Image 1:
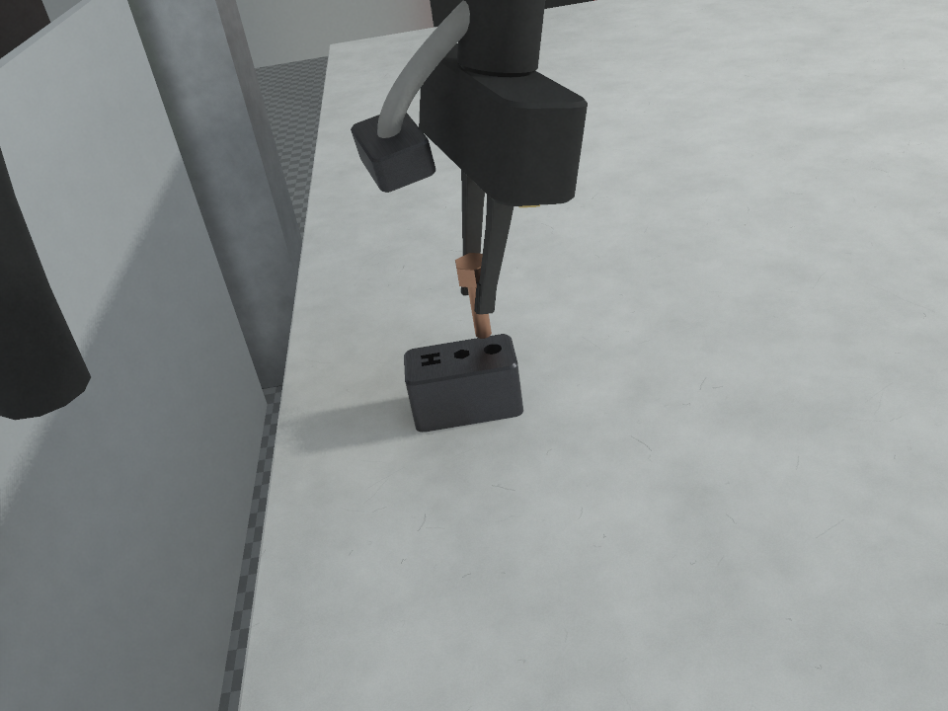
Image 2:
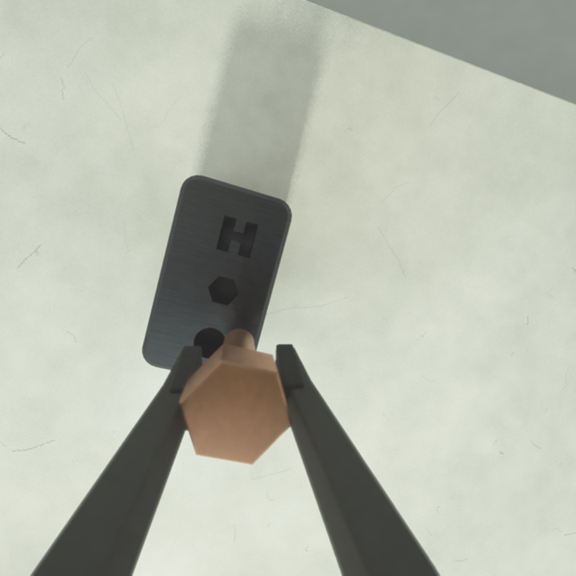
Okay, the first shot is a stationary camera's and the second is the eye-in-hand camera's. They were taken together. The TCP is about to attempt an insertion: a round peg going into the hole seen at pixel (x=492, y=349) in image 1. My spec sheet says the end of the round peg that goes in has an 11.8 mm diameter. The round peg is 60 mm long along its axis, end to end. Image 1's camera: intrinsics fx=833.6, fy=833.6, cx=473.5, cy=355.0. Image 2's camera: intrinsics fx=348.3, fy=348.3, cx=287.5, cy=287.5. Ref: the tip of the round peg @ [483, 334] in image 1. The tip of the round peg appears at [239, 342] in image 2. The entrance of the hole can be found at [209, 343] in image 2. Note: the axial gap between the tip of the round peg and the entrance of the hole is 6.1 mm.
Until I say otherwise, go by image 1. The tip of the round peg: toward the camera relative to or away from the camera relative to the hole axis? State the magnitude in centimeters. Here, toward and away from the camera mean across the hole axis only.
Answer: away, 1.1 cm
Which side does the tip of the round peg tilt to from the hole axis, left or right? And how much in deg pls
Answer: right, 0.3°
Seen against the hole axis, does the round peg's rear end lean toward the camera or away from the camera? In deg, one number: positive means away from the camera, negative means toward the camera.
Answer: -0.1
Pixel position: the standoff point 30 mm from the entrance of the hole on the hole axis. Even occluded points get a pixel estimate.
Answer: [487, 313]
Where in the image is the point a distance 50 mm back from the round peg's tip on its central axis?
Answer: [474, 273]
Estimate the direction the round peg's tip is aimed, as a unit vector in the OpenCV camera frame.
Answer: [0.14, 0.81, 0.56]
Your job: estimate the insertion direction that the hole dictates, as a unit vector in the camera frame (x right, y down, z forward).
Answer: [0.13, 0.82, 0.56]
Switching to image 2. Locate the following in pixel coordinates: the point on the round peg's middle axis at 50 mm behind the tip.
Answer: [237, 395]
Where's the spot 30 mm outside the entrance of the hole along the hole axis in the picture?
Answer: [201, 368]
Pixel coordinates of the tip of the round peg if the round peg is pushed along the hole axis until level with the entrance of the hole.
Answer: [239, 338]
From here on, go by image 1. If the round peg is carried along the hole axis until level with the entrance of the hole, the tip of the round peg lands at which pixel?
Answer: [484, 341]
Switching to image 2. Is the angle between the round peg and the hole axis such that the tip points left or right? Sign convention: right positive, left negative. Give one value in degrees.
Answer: 0.1
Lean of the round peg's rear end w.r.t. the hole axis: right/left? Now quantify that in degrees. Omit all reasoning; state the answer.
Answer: left, 0.1°
